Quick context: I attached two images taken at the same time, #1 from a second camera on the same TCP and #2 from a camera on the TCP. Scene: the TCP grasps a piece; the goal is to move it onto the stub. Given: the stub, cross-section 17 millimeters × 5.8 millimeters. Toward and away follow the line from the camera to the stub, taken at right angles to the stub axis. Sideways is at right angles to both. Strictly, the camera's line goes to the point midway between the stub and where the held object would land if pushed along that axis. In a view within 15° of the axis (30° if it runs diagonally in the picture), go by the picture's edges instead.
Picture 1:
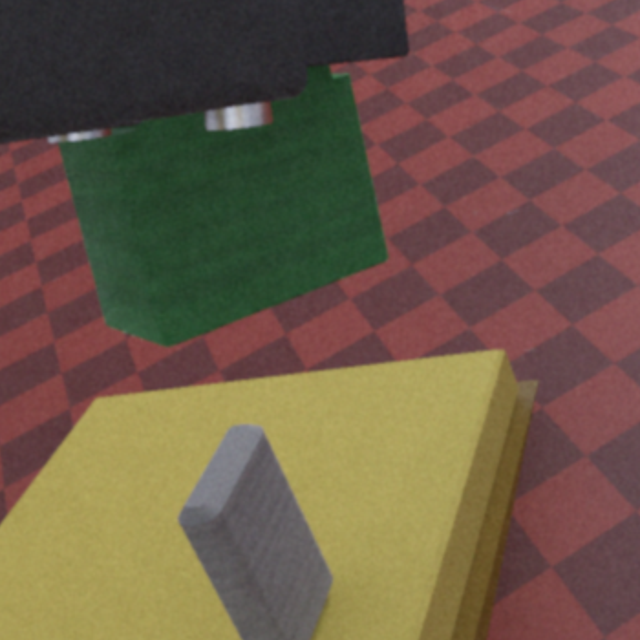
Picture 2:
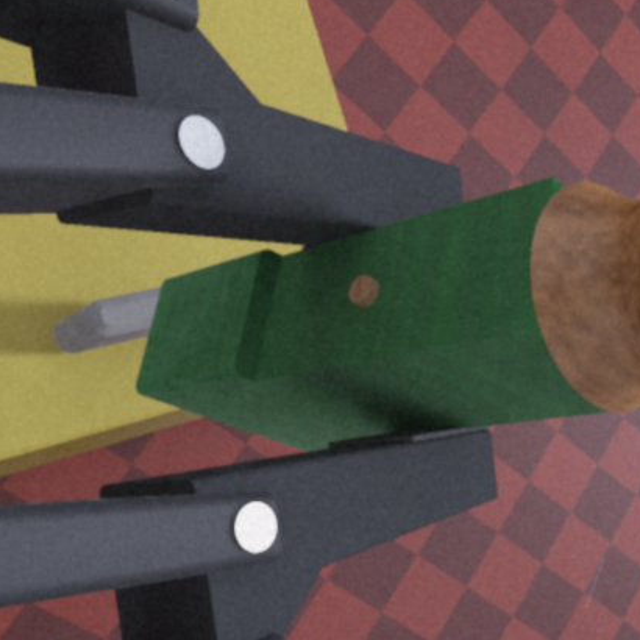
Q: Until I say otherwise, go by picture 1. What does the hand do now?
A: Tilt the piece's back end 11° to the left and 11° toward the viewer, pivoting on its leading end. Roll it 34° anticlockwise, as seen from its back end. Shift the piece 12 mm to the left and 6 mm away from the viewer. Then push it straight on.
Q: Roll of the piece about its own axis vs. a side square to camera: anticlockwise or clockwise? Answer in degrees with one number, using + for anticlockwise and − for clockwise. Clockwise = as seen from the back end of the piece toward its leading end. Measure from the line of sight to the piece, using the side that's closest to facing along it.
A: 25
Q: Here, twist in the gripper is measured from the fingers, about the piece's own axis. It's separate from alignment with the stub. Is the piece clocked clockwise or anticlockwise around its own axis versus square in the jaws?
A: Clockwise
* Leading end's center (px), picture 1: (251, 292)
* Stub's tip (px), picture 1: (217, 464)
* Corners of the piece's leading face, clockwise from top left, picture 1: (102, 326), (317, 247), (393, 259), (167, 350)
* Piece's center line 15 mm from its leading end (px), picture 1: (220, 163)
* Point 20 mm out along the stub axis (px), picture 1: (151, 331)
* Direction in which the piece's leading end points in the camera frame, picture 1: [0.18, 0.97, 0.18]
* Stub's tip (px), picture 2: (151, 307)
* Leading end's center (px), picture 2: (242, 370)
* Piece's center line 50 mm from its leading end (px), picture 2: (503, 319)
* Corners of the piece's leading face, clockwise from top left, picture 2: (162, 275), (333, 351), (312, 453), (132, 393)
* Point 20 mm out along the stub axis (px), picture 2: (190, 288)
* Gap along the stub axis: 22 mm
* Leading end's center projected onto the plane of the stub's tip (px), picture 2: (194, 382)
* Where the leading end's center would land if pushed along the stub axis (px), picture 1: (318, 441)
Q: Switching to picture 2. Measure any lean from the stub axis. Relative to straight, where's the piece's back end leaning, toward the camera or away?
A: It's leaning away from the camera.
